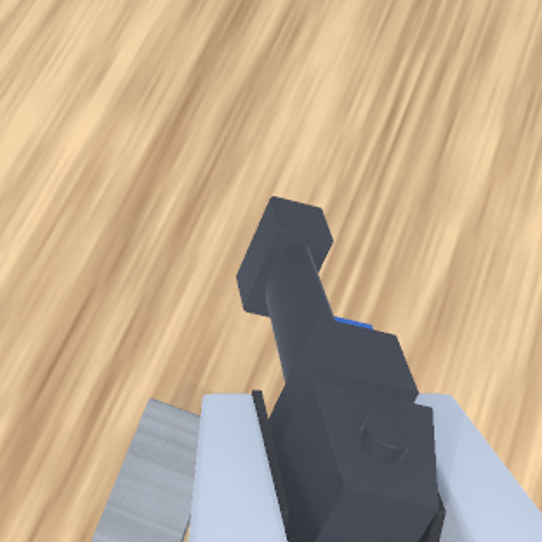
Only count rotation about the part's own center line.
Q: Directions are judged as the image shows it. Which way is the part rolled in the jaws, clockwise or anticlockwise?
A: clockwise
